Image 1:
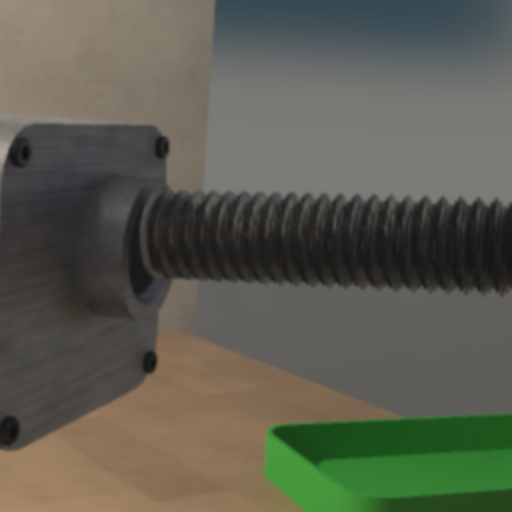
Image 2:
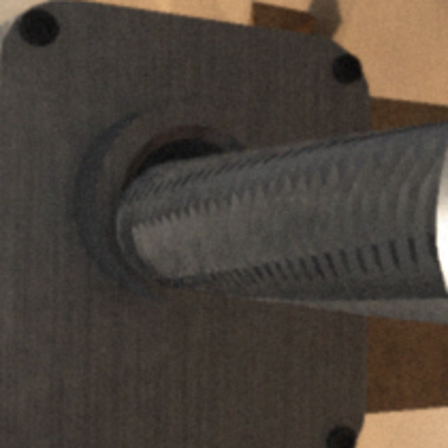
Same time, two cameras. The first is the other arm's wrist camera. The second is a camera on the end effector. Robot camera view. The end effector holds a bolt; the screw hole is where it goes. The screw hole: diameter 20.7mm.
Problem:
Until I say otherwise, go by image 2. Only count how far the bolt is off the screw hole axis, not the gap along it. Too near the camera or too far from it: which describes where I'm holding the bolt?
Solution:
Too near the camera.
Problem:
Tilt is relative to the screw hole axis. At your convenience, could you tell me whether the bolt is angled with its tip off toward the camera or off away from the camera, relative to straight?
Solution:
Away
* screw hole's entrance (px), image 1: (151, 249)
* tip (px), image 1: (156, 233)
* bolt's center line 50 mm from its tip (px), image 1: (381, 242)
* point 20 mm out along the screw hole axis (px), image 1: (236, 259)
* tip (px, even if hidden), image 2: (178, 225)
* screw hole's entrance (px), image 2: (198, 202)
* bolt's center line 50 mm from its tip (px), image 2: (314, 224)
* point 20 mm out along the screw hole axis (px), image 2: (253, 198)
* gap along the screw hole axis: 2.5 mm
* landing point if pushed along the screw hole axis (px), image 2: (172, 225)
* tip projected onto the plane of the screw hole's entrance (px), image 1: (145, 232)
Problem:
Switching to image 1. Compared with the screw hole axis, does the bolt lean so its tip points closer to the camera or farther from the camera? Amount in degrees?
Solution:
farther, 1.0°
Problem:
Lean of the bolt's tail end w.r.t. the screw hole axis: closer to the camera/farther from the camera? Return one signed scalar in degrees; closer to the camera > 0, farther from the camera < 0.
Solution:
1.0
